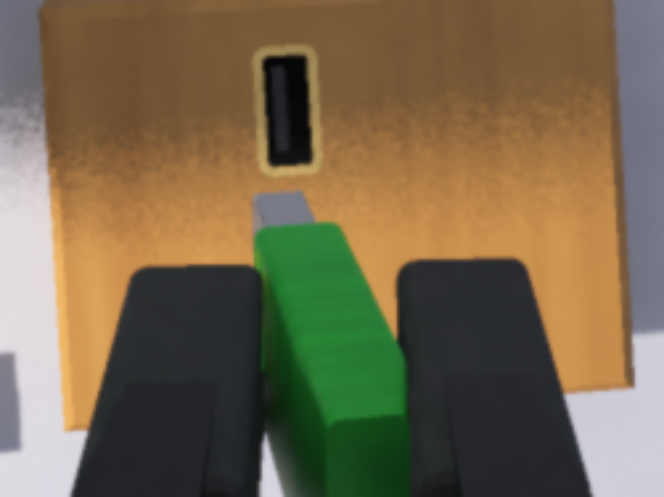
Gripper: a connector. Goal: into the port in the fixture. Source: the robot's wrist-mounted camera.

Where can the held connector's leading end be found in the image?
(278, 258)
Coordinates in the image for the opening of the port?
(287, 110)
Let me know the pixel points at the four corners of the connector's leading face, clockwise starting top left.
(252, 193), (303, 189), (303, 323), (253, 328)
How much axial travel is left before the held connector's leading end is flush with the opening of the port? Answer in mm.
45.0 mm
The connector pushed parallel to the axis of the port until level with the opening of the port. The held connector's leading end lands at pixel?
(288, 113)
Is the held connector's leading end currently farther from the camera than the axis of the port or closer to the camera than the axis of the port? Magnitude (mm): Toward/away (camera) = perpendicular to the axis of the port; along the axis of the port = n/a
farther, 0.3 mm
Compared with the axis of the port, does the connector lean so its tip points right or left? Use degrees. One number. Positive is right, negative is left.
-9
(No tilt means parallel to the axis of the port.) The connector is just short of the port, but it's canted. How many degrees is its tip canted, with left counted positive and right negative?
+9°
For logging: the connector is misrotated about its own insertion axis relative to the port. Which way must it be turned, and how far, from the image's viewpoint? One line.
counterclockwise 3 degrees
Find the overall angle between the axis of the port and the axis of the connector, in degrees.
9 degrees
